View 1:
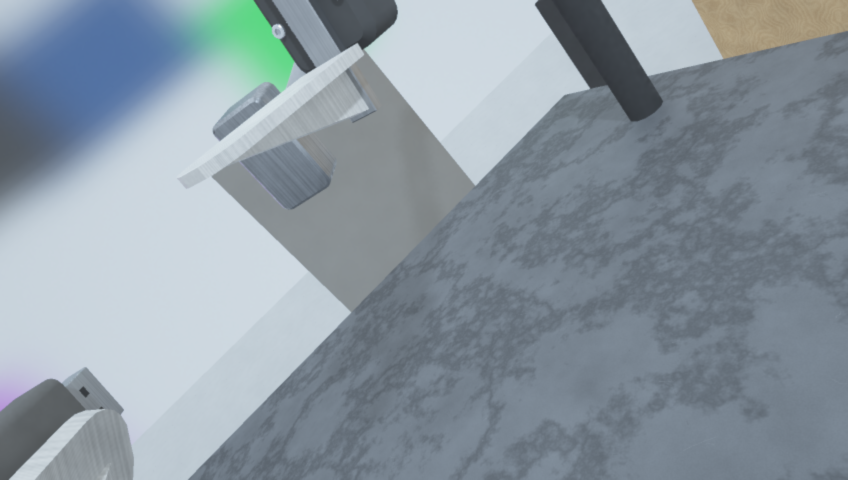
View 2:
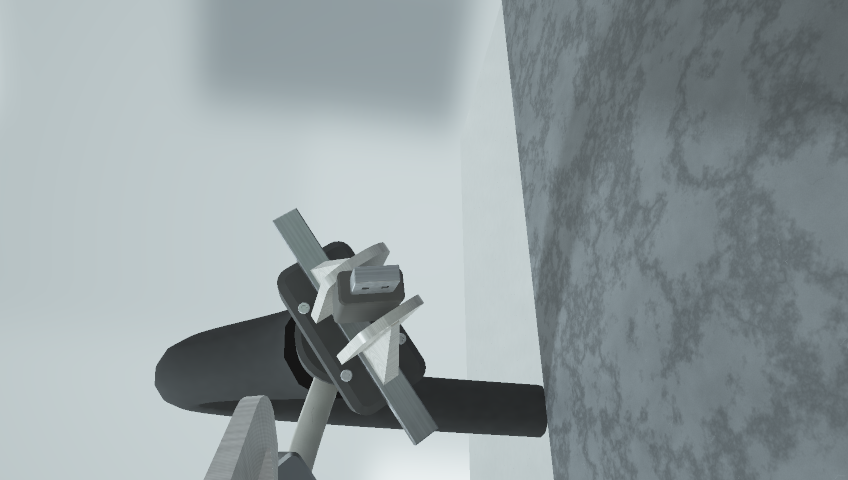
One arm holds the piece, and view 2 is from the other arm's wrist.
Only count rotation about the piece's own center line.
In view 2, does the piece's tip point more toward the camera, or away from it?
Toward
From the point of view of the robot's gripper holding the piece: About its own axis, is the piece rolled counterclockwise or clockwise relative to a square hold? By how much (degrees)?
Counterclockwise, 29°
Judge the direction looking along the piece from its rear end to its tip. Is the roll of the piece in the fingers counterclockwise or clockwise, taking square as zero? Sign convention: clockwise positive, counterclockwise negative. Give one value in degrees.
-29
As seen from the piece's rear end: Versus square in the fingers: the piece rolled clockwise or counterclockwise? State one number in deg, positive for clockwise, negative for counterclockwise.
-29
